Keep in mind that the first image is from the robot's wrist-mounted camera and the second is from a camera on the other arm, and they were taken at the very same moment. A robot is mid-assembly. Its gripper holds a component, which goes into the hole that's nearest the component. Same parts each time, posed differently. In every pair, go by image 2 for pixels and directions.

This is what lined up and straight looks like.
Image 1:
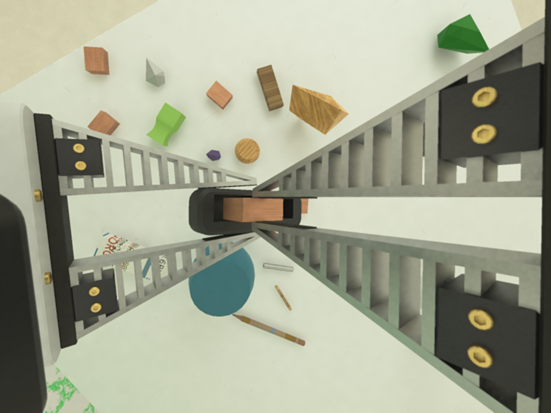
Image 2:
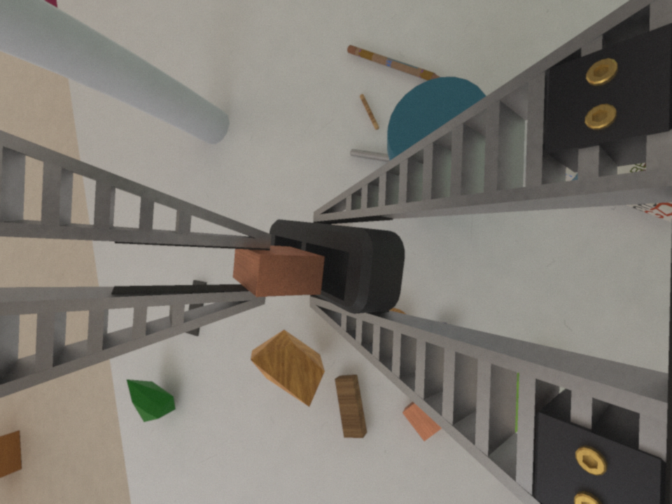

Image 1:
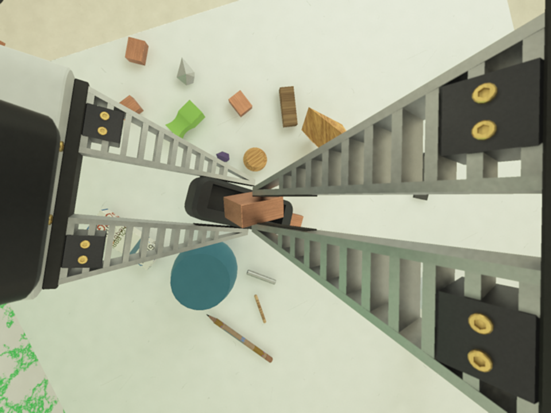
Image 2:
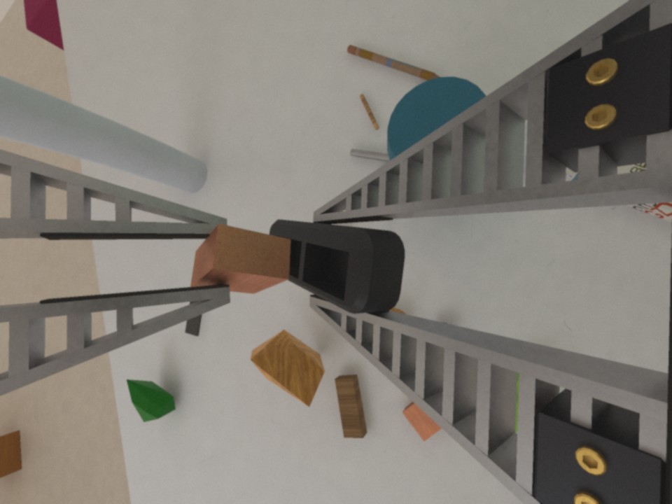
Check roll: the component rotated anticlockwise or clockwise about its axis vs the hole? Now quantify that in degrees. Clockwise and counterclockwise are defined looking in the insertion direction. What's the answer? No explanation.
Anticlockwise, 23 degrees

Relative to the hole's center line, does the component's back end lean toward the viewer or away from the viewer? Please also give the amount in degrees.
Toward, 2 degrees

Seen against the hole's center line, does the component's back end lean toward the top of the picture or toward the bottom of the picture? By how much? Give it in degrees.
Up, 8 degrees

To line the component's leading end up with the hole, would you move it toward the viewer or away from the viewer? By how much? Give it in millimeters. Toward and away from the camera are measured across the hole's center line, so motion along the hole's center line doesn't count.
Away, 2.0 mm

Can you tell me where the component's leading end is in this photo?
[271, 268]

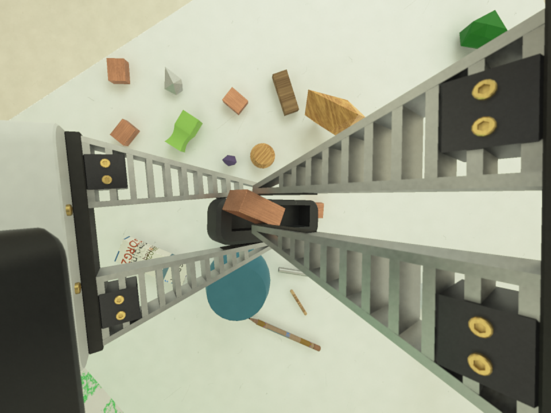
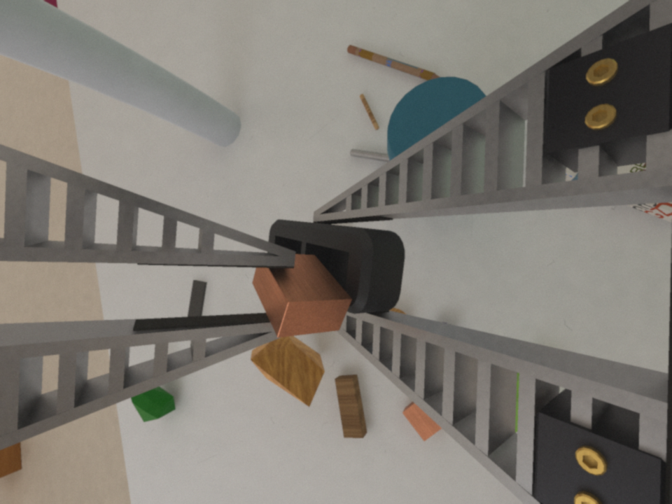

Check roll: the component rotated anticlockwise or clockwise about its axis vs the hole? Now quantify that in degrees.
Clockwise, 22 degrees

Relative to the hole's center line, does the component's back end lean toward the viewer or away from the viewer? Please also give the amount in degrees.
Toward, 1 degree

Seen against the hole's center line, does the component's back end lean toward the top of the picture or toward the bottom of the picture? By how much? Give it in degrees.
0 degrees

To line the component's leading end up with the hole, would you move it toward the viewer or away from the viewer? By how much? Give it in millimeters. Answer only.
Away, 6.7 mm

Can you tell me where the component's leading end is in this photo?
[326, 289]

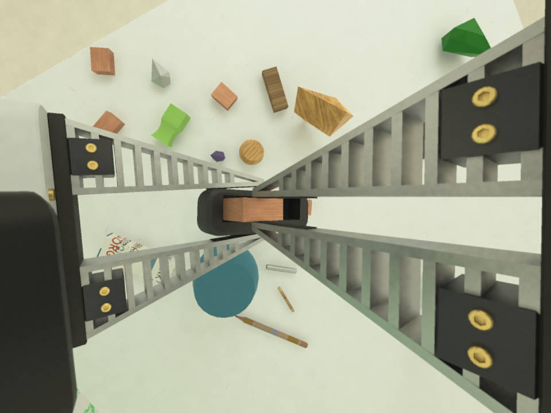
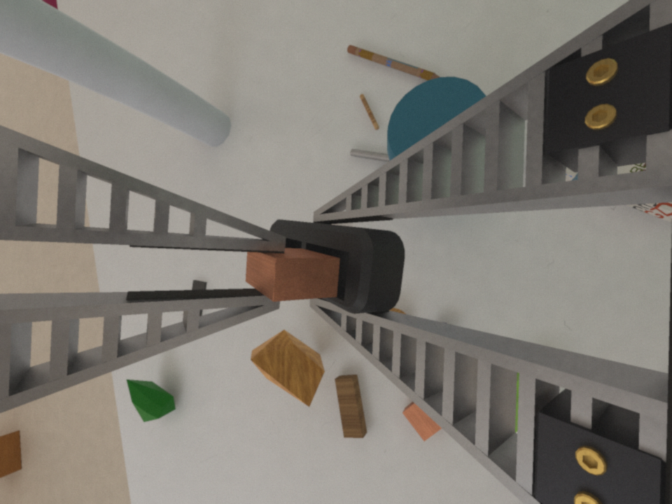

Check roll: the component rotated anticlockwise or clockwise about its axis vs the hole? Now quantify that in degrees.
Anticlockwise, 1 degree

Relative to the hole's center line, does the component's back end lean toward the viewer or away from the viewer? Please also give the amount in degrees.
0 degrees

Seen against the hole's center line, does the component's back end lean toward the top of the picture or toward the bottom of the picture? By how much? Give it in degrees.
Down, 1 degree

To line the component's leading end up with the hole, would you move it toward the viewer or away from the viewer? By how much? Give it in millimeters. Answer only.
Away, 4.1 mm

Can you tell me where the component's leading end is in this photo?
[317, 270]

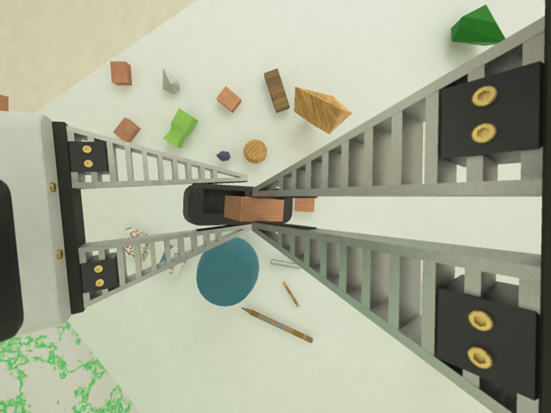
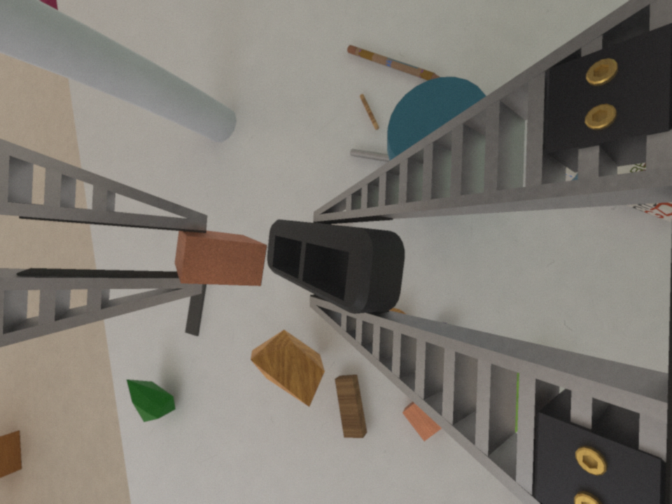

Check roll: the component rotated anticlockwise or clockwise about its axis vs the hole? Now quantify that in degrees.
Clockwise, 1 degree

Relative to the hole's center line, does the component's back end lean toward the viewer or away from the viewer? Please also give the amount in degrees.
Away, 1 degree

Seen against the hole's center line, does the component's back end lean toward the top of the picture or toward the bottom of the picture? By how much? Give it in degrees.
Up, 3 degrees

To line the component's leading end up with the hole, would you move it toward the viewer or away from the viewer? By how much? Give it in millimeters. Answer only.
Toward, 1.7 mm

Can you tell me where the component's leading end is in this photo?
[251, 257]
